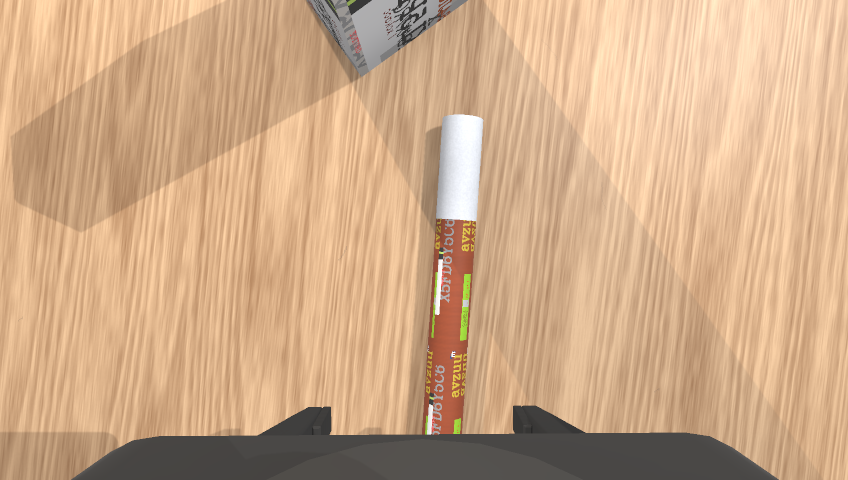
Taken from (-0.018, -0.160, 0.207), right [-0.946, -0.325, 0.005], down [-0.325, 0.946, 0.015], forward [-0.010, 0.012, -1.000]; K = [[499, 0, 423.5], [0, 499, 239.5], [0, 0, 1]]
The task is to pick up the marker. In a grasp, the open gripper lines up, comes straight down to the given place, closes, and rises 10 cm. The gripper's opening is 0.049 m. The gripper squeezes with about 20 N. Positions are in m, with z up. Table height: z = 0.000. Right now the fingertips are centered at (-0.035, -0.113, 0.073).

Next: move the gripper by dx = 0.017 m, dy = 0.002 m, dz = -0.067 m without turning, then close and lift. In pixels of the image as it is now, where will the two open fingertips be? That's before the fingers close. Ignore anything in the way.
(320, 347) and (441, 347)

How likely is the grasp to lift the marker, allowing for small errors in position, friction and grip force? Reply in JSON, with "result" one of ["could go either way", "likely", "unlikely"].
{"result": "unlikely"}

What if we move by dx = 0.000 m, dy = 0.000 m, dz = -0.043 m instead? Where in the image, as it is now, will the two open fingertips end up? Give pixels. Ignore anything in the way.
(353, 373) and (490, 372)

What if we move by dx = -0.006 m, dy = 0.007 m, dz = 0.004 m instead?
(340, 457) and (526, 456)

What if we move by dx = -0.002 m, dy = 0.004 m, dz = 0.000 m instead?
(335, 435) and (516, 434)

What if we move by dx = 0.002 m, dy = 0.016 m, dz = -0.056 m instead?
(339, 402) and (467, 401)

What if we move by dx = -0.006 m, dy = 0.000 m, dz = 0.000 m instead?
(352, 424) and (533, 423)

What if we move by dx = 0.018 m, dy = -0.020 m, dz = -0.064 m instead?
(333, 297) and (456, 296)

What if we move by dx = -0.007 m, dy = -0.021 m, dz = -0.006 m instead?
(381, 349) and (555, 348)

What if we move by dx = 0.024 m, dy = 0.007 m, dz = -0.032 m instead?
(273, 378) and (420, 377)
